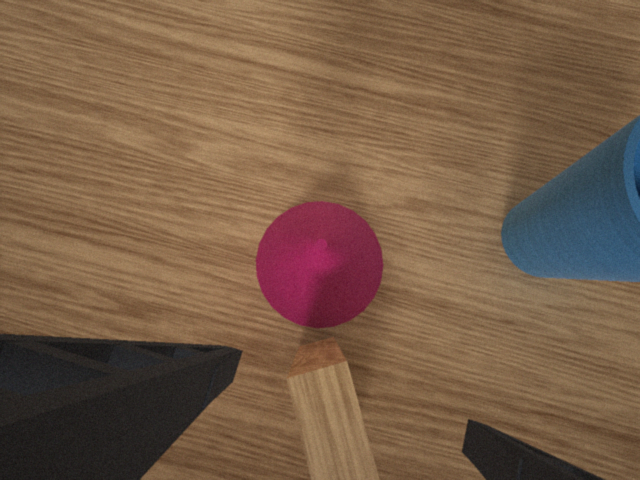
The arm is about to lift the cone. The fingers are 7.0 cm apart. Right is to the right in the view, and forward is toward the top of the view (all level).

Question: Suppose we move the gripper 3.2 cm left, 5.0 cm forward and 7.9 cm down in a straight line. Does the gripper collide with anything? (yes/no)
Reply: yes
